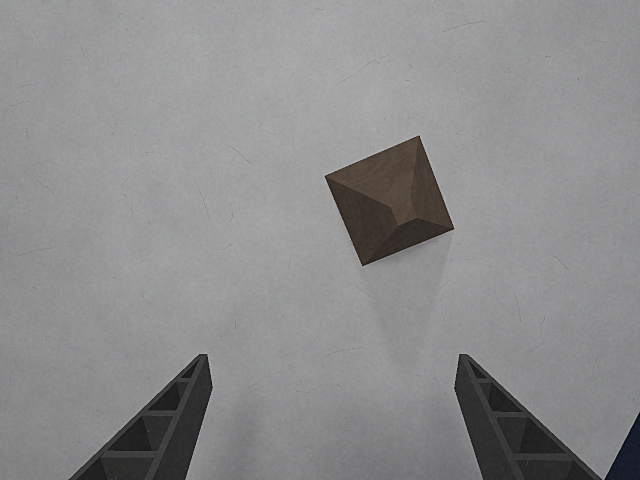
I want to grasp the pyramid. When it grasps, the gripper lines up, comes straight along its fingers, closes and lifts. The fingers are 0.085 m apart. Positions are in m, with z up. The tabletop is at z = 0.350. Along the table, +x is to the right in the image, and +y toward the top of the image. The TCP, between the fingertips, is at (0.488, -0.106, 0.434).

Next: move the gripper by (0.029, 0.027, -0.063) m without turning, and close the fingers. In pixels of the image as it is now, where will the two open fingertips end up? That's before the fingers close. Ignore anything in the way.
(304, 257) and (483, 256)

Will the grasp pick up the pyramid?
No.

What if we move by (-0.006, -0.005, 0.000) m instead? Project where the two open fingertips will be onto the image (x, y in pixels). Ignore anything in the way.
(194, 383) and (438, 384)
